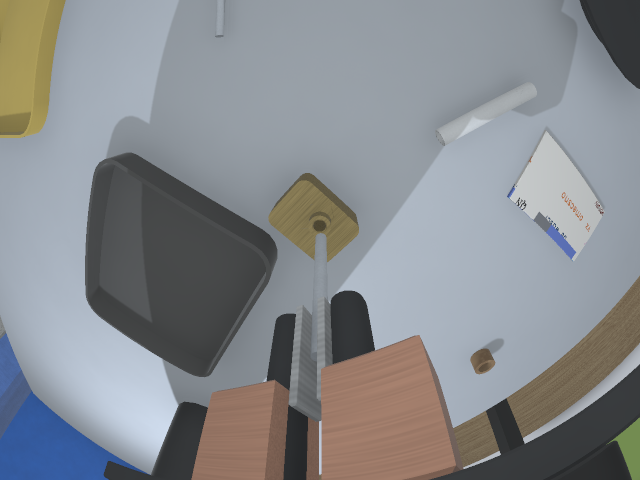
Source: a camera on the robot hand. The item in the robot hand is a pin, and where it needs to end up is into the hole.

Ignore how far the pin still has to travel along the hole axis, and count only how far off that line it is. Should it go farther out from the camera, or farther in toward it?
Farther out from the camera, 0.7 mm.
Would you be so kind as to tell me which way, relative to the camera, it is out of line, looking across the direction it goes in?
Toward the camera
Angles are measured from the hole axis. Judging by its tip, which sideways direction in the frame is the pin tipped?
Left
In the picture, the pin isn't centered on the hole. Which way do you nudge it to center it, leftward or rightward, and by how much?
Leftward, 1.2 mm
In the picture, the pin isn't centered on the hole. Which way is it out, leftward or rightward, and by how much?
Rightward, 1.2 mm
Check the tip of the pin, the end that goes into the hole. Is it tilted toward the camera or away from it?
Toward the camera
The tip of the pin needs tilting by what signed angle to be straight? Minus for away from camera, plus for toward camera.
-3.8°
